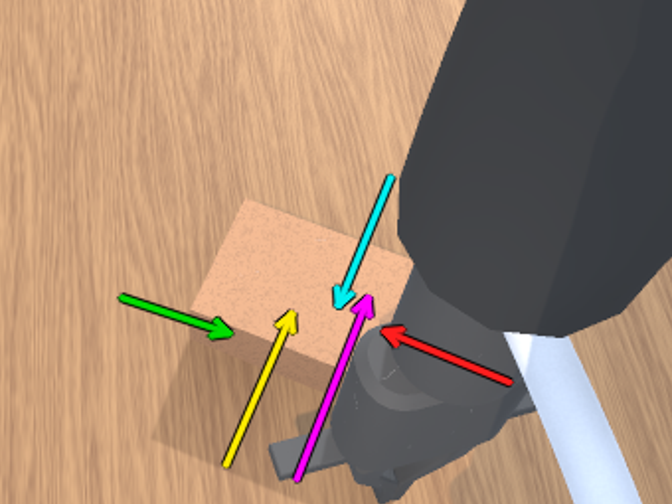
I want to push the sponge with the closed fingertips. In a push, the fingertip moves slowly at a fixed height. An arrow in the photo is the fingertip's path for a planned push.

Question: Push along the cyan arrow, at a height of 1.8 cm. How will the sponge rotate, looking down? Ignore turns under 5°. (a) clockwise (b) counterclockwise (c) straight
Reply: a
